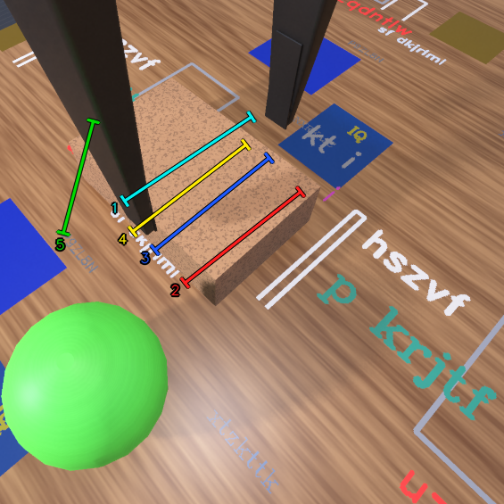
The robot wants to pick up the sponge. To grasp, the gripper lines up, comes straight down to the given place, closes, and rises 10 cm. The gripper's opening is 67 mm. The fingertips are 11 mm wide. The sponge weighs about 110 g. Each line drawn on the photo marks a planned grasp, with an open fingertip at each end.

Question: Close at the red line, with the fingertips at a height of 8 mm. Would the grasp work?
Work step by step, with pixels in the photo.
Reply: Open fingertips: [184, 282] and [300, 191]
Way in: clear.
The fingers overlap it by 17 mm from their tips.
Width at the pads: 59 mm
Once gripped, the pads press on it head-on.
Weight: about 110 g
Center of mass: [191, 182], 34 mm horizontally from the middle of where it's gripped
The pads can hold that.
Answer: Yes.
